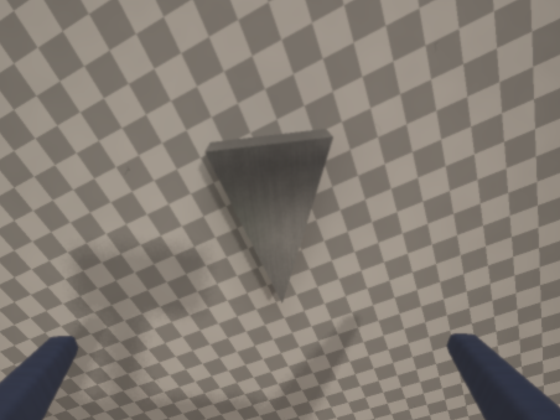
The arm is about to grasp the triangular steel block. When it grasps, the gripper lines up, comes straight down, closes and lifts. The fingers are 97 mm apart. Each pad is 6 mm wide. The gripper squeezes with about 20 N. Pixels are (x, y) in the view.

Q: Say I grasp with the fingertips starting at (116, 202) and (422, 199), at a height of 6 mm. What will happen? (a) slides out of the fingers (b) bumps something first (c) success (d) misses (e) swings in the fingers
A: c
